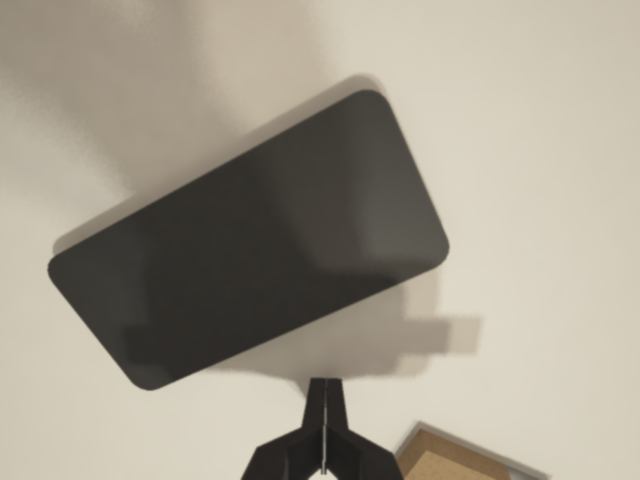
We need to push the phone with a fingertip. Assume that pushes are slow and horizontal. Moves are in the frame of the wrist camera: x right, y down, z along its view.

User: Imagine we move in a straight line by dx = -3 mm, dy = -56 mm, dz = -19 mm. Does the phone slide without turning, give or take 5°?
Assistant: No
